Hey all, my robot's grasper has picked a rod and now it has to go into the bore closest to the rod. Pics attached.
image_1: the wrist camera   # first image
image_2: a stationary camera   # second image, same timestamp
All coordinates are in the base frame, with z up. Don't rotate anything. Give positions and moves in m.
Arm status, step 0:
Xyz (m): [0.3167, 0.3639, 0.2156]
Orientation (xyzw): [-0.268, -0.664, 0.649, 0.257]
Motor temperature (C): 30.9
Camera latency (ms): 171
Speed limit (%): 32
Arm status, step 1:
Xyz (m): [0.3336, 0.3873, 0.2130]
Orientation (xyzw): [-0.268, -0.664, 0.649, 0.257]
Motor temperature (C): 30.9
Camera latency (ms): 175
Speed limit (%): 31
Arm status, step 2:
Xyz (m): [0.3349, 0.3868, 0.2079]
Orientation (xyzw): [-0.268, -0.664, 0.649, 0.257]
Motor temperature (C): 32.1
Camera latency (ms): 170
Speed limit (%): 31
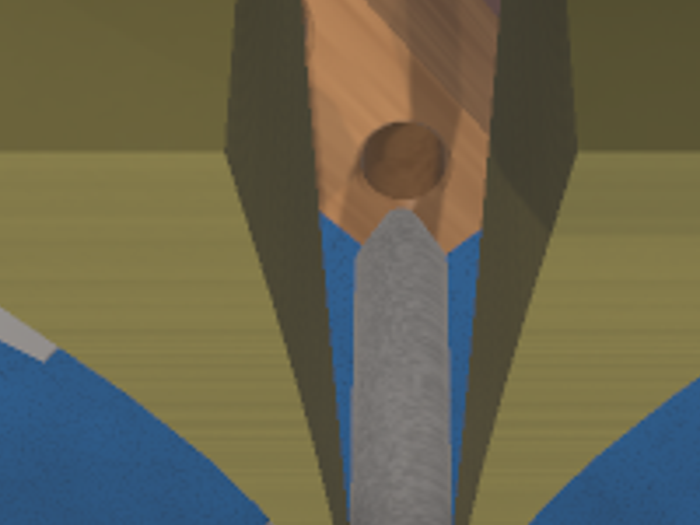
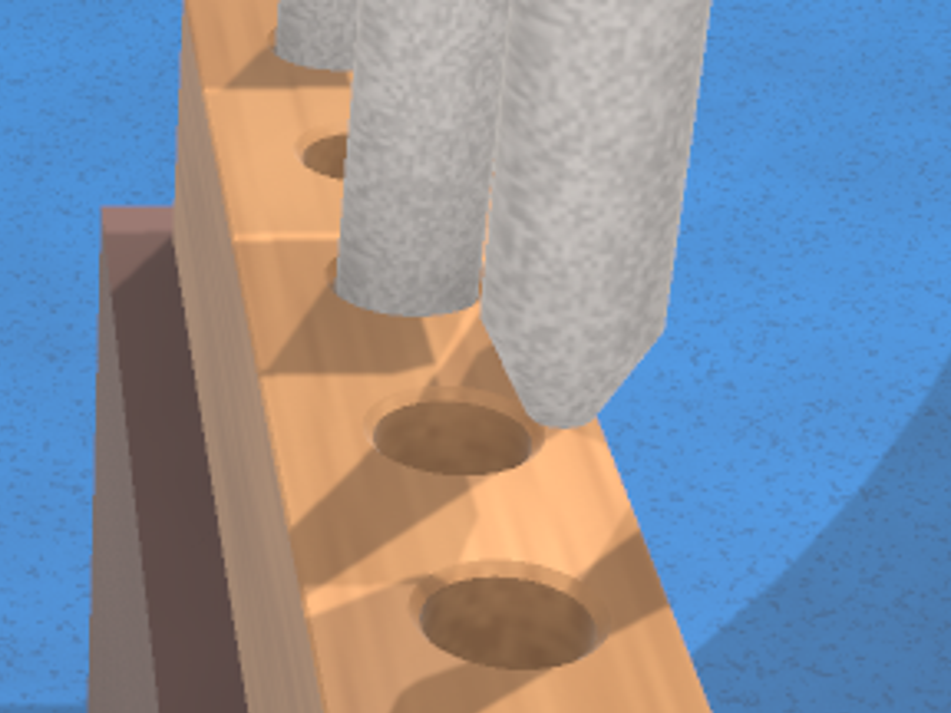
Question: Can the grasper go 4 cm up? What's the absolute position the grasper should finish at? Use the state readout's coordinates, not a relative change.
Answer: [0.3349, 0.3868, 0.2479]
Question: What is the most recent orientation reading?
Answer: [-0.268, -0.664, 0.649, 0.257]
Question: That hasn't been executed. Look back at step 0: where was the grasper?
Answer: [0.3167, 0.3639, 0.2156]
